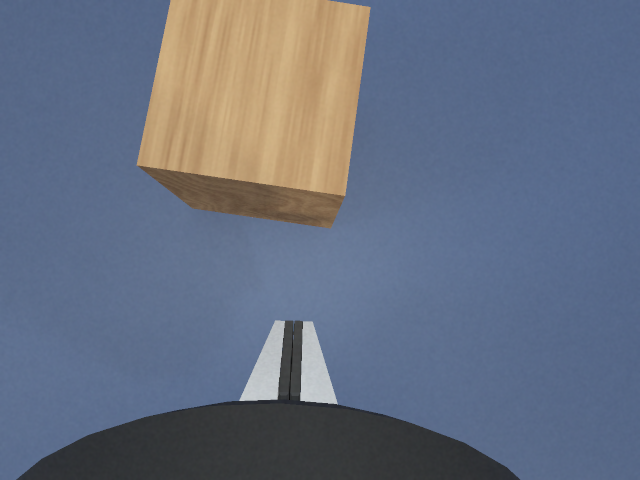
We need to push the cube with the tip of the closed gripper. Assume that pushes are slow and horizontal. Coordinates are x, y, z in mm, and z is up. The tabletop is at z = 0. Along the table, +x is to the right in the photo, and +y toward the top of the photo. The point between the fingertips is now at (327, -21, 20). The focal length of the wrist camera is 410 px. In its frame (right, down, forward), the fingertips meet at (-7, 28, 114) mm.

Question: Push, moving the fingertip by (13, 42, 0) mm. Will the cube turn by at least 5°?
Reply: Yes.

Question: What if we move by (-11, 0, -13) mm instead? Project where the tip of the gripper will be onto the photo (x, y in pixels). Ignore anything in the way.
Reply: (257, 335)

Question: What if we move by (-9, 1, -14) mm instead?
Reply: (263, 331)

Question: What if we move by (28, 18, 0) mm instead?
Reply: (390, 274)

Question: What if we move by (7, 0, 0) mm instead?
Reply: (317, 340)
